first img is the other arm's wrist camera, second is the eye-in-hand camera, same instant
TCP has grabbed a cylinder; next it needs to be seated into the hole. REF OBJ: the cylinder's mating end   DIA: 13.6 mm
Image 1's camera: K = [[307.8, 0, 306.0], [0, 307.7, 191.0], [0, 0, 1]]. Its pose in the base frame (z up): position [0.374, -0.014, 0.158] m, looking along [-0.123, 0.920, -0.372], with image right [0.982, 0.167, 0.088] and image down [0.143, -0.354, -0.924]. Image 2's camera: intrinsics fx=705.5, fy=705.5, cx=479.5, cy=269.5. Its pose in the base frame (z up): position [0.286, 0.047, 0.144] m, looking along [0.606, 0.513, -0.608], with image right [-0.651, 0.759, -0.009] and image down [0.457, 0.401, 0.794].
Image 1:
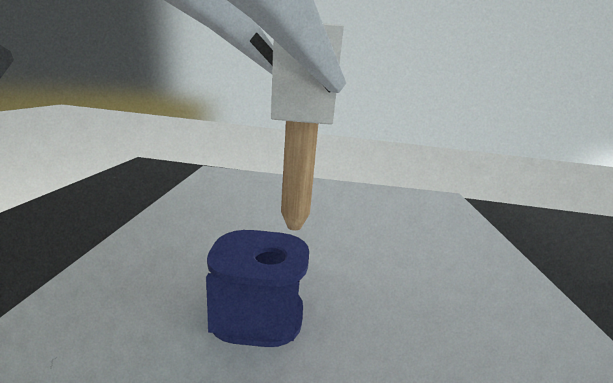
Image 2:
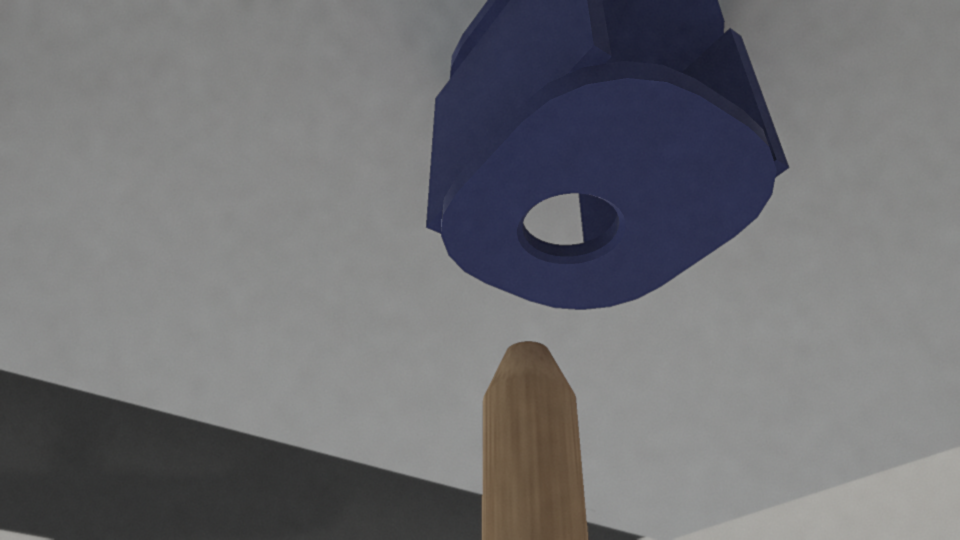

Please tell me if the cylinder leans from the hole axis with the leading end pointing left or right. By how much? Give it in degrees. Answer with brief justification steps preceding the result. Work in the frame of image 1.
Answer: Leading end at (294, 227)
50 mm back along its center line: (302, 121)
If it were straight, that would be at (303, 121)
The difference has a component of 0.9 px left
At about 2.41 px/mm, that's 0.9 / 2.41 = 0.4 mm
Its back end leans asin(0.4 / 50) = 0° that way
Answer: 0 degrees
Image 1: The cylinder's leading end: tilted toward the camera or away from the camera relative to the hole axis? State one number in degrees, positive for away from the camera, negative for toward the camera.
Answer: 0
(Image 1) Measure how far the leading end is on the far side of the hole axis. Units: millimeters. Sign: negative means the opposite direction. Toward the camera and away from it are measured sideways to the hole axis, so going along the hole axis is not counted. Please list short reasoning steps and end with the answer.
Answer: Image 1: leading end at (294, 227), hole at (270, 254)
Image 2: leading end at (527, 352), hole at (571, 231)
Let g be the gap along the axis, d the offset away from image 1's camera, and s the offset to the right in image 1
s ≈ 10.7 mm
In image 1 it looks 13.0 mm out along the axis: 0.83 g + 0.56 d - 0.02 s = 13.0
In image 2 it looks -8.3 mm across the axis (right is positive): 0.79 d - 0.62 s = -8.3
Solving: g = 17.3 mm, d = -2.1 mm
Answer: -2.1
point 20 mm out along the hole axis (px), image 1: (272, 218)
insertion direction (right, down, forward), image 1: [-0.09, 0.92, 0.37]
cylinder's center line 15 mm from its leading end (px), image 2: (531, 444)
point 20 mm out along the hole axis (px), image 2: (580, 338)
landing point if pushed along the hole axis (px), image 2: (524, 263)
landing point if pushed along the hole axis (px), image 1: (291, 258)
